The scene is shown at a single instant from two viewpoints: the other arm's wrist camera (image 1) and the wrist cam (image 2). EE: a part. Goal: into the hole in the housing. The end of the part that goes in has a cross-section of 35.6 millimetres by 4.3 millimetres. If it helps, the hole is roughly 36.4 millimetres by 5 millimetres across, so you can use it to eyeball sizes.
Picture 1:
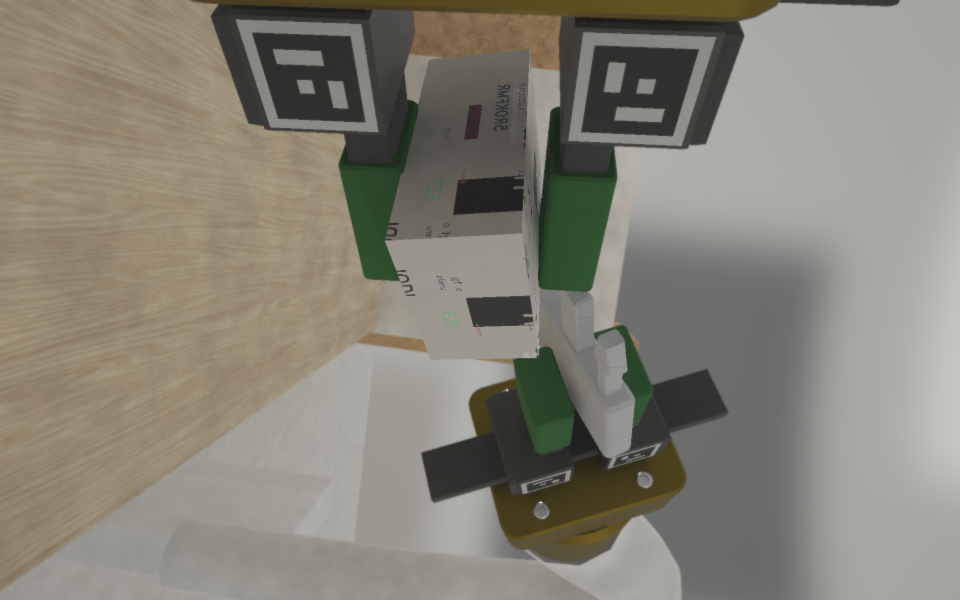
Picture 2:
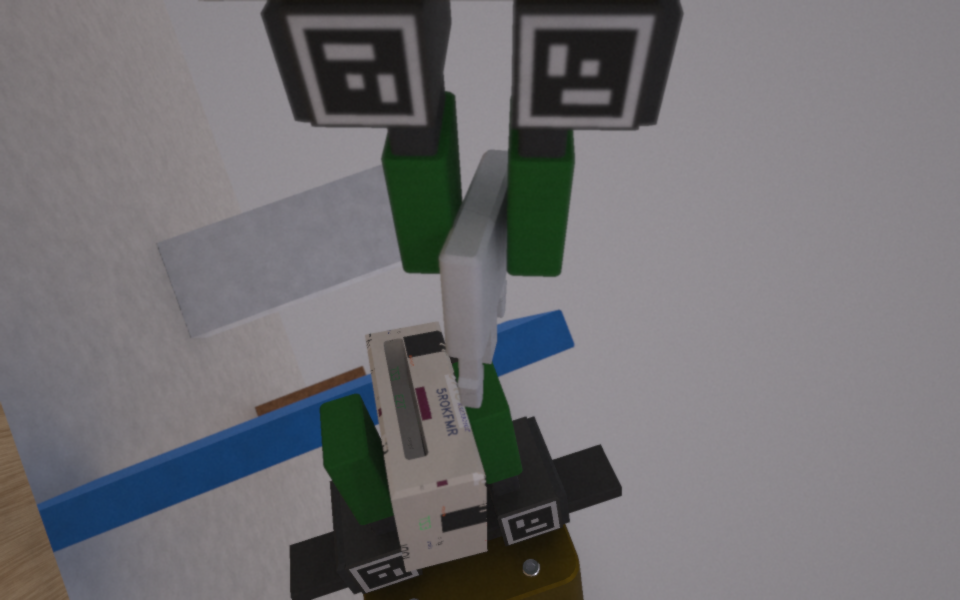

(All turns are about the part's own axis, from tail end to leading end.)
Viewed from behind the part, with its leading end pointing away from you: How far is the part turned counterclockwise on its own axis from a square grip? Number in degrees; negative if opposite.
-8.3
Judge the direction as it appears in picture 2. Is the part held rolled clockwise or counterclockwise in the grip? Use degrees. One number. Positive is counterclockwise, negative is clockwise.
-8.3
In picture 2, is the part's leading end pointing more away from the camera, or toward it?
away
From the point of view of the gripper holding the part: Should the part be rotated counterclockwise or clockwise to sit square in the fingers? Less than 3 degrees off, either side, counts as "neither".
counterclockwise
